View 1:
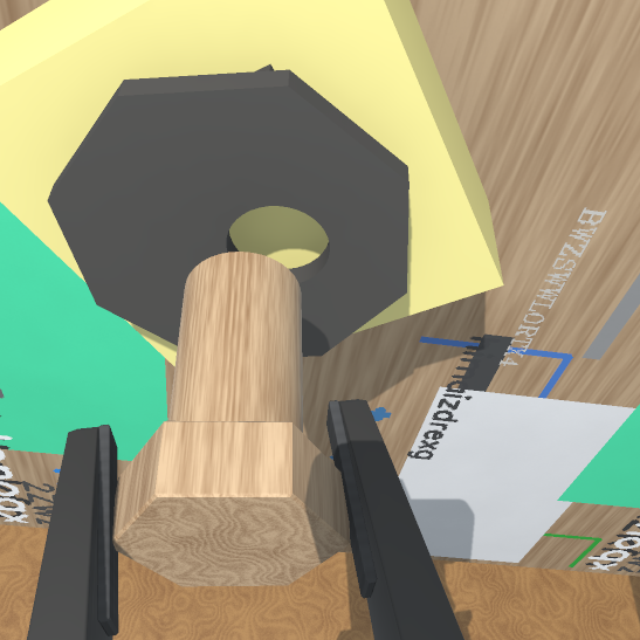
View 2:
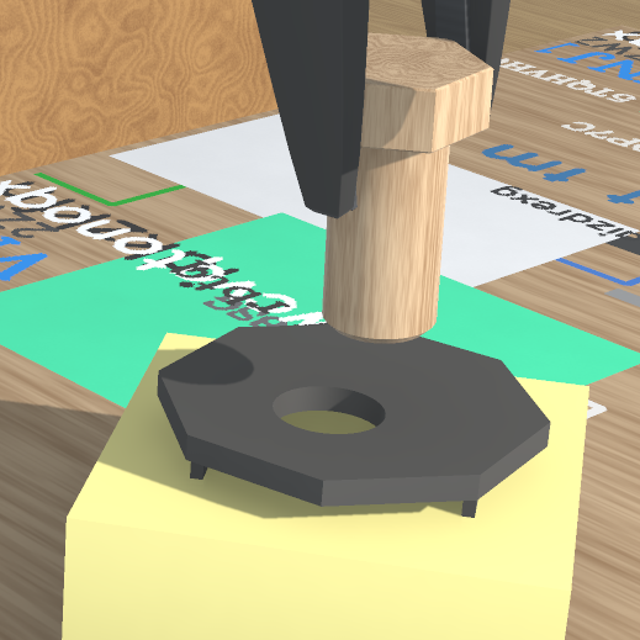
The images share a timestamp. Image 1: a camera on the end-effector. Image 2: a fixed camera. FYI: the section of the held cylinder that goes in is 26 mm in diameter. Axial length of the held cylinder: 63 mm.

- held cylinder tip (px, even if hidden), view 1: (243, 289)
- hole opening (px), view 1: (278, 248)
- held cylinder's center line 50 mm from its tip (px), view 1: (233, 481)
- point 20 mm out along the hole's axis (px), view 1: (273, 305)
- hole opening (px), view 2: (329, 409)
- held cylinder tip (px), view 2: (378, 323)
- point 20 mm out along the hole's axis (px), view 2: (335, 330)
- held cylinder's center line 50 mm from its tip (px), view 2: (391, 116)
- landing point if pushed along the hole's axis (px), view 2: (370, 411)
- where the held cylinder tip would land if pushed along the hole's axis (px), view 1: (251, 224)
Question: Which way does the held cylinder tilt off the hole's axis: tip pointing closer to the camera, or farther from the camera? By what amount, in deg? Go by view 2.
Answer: farther, 2.3°
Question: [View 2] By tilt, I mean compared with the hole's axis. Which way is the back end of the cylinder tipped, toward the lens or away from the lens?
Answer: Toward the lens
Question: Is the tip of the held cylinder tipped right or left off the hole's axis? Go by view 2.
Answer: right
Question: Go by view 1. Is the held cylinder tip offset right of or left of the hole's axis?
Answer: left
